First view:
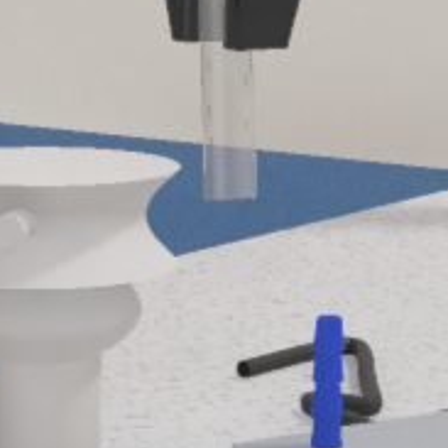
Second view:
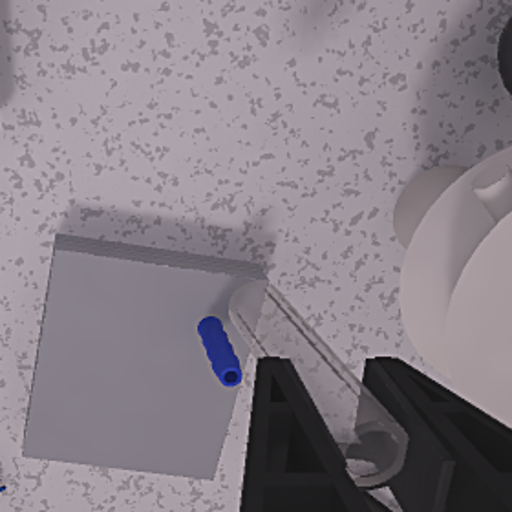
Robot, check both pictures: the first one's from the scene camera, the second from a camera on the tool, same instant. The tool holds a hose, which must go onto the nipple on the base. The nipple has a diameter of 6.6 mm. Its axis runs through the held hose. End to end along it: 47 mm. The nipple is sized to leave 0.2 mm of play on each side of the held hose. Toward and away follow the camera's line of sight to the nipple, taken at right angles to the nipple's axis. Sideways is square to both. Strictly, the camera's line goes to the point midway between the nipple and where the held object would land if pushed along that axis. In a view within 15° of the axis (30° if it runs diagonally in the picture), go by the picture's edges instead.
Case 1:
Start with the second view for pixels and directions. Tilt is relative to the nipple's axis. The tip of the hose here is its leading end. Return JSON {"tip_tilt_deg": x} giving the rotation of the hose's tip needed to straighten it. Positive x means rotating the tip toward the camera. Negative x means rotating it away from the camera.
{"tip_tilt_deg": -2}
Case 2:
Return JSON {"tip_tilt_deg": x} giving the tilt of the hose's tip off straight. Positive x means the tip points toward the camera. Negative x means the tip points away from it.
{"tip_tilt_deg": 2}
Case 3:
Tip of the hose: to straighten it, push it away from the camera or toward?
Away
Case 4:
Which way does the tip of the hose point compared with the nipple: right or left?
Left
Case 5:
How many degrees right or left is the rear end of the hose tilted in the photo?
4° right.
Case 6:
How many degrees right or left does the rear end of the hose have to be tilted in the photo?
4° left.
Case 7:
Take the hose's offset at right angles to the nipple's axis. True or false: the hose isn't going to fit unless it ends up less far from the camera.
False
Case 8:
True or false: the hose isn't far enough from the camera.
True
